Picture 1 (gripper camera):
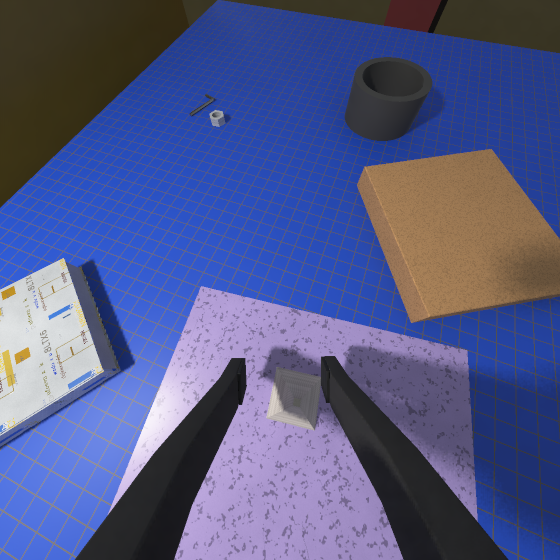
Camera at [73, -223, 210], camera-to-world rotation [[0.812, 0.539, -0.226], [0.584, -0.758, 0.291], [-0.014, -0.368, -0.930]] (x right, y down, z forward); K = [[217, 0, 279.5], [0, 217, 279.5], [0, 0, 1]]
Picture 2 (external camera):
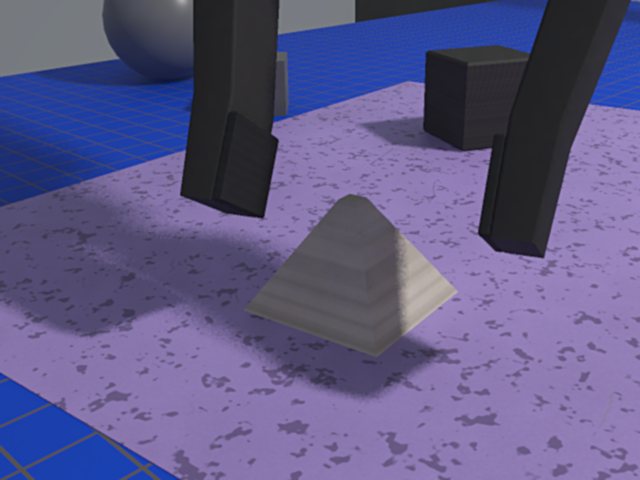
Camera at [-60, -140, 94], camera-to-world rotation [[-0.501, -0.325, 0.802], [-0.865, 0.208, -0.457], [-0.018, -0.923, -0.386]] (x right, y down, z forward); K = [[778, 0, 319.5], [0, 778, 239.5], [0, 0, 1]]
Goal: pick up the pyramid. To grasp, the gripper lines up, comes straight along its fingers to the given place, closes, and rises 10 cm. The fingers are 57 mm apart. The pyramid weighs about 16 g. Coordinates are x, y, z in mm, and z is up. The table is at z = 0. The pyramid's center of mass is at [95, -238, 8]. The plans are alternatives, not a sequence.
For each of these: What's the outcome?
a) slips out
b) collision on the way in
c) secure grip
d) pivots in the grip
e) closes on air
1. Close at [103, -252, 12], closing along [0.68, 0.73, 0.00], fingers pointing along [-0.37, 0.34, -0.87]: a
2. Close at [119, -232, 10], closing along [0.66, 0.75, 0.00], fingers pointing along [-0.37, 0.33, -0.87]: b
